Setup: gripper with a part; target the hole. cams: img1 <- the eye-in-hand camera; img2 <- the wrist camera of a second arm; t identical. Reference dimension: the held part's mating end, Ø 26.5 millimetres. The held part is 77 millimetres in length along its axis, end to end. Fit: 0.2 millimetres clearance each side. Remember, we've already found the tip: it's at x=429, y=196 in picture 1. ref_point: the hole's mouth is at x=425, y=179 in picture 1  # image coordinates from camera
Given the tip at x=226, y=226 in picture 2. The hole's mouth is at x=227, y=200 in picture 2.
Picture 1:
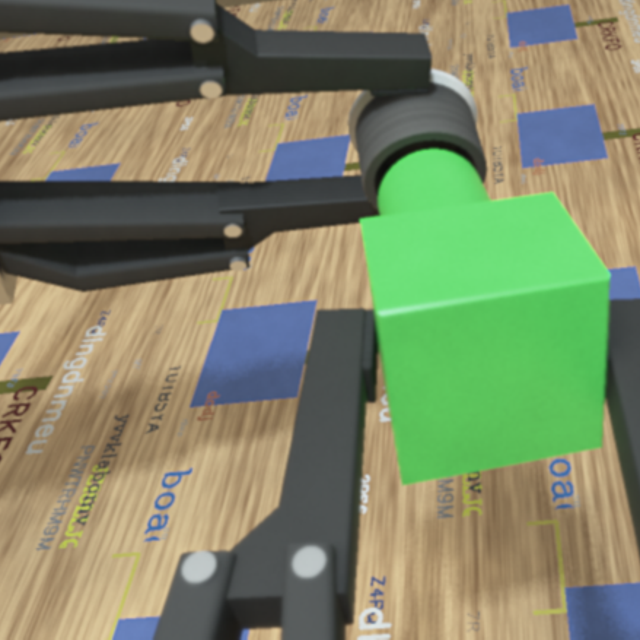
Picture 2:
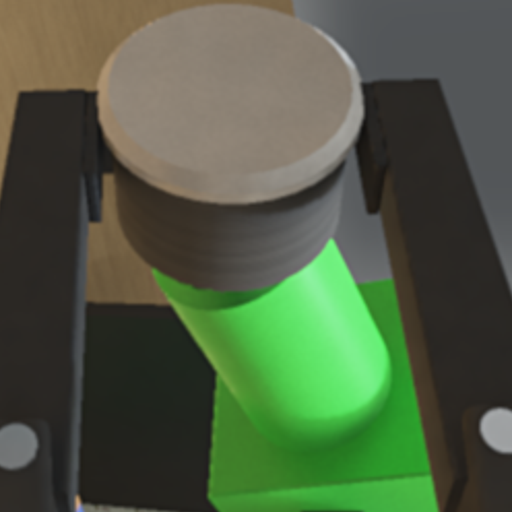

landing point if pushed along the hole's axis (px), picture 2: x=227, y=200
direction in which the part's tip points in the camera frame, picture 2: [-0.38, -0.71, -0.60]
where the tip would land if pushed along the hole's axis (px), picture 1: x=425, y=179

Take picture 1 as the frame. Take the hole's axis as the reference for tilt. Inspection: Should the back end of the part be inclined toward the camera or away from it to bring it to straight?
The back end should be inclined 21° away from the camera.

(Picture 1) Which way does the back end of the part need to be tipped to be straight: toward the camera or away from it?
The back end needs to be tipped away from the camera.
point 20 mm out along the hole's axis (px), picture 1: x=439, y=237
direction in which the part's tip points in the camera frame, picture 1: [-0.20, -0.50, 0.84]

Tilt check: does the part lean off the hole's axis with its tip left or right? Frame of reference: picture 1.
left
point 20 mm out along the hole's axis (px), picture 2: x=225, y=282

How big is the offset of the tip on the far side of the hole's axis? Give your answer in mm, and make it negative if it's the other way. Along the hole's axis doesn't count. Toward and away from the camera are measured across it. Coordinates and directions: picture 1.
0.0
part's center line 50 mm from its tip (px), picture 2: x=326, y=396
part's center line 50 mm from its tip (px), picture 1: x=469, y=301
